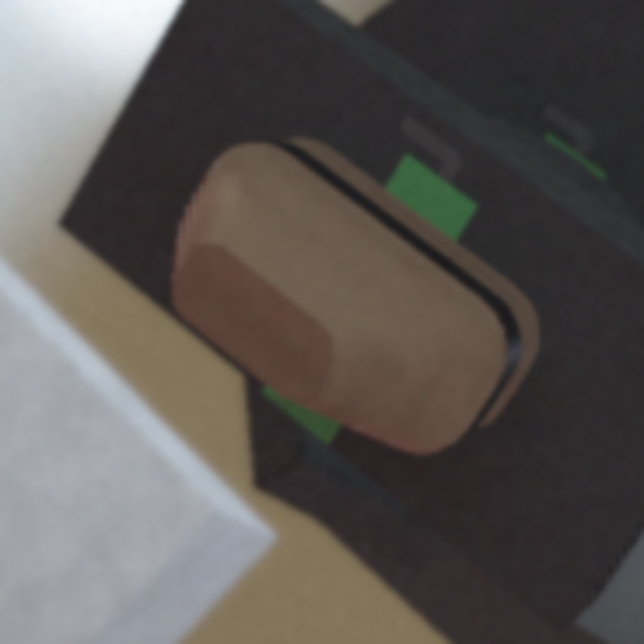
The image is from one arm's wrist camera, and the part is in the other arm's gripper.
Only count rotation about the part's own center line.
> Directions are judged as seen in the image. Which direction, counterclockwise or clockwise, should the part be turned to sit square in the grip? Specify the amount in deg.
Clockwise, 24 degrees
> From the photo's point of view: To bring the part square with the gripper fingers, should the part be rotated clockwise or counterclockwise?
Clockwise
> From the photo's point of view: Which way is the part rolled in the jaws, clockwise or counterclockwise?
Counterclockwise
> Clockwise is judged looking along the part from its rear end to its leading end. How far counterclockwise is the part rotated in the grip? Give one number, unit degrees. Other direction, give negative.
-24
